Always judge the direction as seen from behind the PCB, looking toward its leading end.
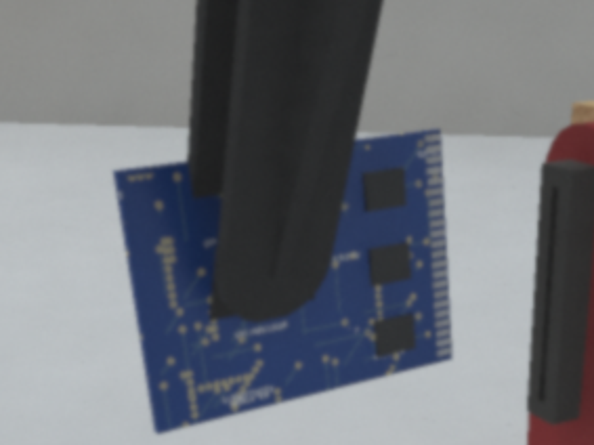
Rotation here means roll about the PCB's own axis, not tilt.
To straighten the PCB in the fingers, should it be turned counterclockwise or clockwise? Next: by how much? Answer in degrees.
27° clockwise
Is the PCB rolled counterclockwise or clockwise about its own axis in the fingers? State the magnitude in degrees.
27° counterclockwise
